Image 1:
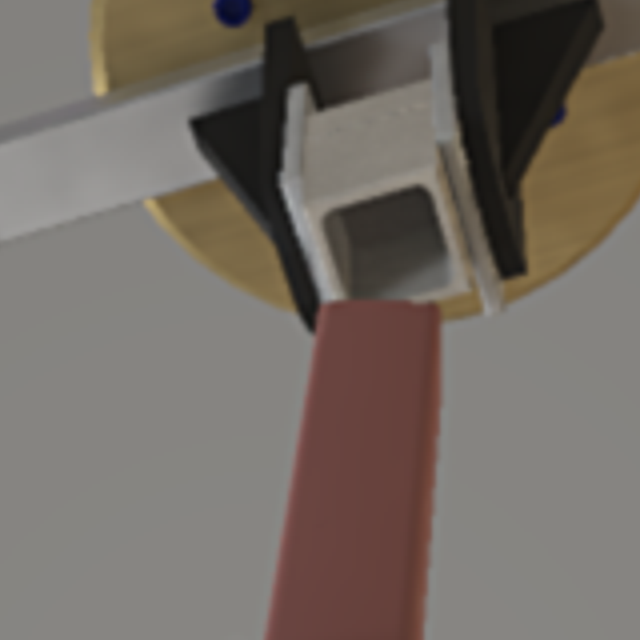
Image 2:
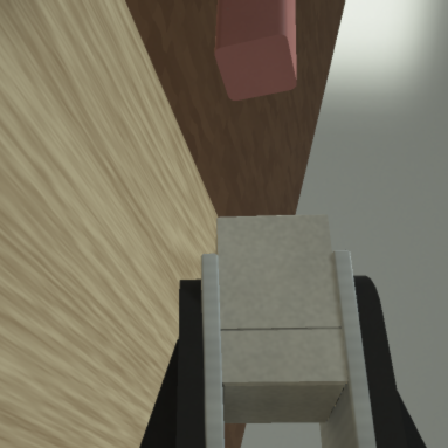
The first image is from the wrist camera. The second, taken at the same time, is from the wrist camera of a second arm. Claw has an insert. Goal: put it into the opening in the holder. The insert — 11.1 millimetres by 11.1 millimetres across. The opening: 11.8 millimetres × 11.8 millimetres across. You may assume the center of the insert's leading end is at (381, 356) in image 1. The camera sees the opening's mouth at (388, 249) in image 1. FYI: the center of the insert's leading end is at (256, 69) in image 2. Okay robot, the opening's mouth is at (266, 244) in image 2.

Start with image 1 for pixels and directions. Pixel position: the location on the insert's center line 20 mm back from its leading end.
(367, 471)

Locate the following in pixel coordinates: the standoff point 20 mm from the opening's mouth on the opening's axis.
(389, 338)

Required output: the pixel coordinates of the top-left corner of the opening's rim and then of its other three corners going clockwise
(316, 213), (428, 180), (459, 284), (350, 314)

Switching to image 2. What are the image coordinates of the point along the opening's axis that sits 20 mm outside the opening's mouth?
(259, 134)

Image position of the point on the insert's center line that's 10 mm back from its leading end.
(257, 24)

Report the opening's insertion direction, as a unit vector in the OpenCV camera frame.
[-0.02, 0.90, -0.44]

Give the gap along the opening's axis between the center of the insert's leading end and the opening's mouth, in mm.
30.1 mm

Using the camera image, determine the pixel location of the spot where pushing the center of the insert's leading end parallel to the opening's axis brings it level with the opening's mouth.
(268, 230)

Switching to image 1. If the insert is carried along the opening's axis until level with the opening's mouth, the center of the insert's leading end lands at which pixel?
(380, 218)

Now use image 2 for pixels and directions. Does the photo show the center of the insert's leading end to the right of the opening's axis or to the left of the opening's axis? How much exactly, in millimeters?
right, 0.3 mm

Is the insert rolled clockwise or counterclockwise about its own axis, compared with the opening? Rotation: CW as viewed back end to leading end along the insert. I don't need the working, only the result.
clockwise

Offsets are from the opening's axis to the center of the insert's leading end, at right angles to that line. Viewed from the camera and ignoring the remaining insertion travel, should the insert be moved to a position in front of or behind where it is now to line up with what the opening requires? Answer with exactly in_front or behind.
behind

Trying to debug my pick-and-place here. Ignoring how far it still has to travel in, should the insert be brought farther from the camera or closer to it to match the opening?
Farther

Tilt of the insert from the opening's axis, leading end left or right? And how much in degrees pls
left, 4 deg

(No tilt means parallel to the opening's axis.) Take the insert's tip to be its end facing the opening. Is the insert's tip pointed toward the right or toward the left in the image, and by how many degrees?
Toward the left, 4°
